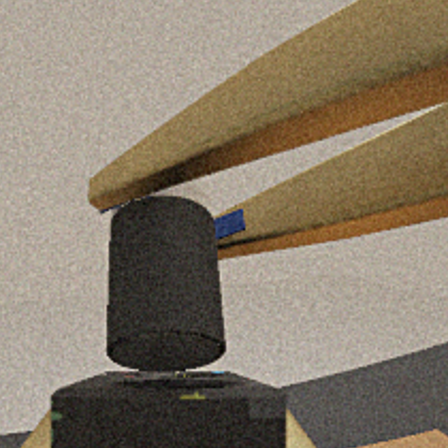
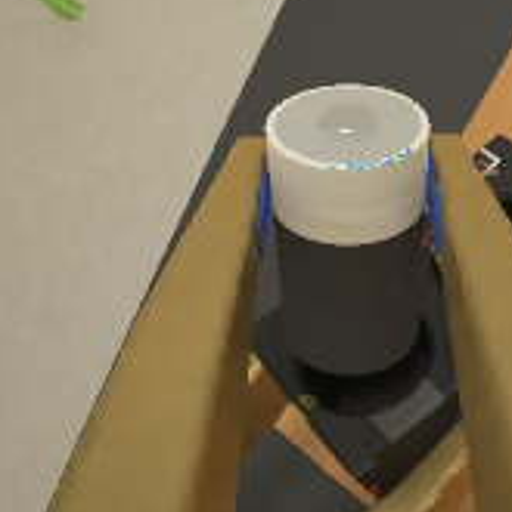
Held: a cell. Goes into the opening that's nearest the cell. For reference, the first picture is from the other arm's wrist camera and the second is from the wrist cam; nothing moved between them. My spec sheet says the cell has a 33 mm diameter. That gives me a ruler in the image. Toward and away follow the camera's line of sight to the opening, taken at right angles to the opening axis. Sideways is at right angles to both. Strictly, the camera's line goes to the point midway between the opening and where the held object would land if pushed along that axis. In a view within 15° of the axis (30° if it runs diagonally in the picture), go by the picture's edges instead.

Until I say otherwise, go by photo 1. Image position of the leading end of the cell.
[166, 354]

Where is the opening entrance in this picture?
[179, 383]

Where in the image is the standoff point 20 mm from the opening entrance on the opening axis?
[179, 310]

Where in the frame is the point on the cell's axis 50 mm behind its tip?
[161, 207]

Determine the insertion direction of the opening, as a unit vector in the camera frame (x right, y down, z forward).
[0.00, 0.98, -0.20]

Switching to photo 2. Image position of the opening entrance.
[363, 353]

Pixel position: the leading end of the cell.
[351, 326]

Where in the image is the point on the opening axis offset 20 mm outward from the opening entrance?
[338, 317]

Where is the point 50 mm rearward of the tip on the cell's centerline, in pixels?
[348, 166]

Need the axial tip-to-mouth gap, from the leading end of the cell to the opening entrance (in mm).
8 mm

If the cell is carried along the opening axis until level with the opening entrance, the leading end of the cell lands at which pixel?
[360, 339]

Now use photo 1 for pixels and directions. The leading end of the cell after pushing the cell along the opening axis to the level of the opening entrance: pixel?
[166, 383]

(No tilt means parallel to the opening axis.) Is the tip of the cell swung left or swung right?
It's swung right.

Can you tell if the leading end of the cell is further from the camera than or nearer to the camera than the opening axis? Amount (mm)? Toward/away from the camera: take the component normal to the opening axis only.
further, 2 mm

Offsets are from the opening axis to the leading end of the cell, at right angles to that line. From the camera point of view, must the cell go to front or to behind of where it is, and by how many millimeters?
To front, 2 mm

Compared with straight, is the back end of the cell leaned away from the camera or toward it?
Away from the camera

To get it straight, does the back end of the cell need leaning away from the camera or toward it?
Toward the camera

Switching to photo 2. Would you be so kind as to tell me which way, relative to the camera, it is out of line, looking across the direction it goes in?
Away from the camera

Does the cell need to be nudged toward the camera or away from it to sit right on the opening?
Toward it

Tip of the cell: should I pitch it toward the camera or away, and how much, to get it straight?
Away, 5°
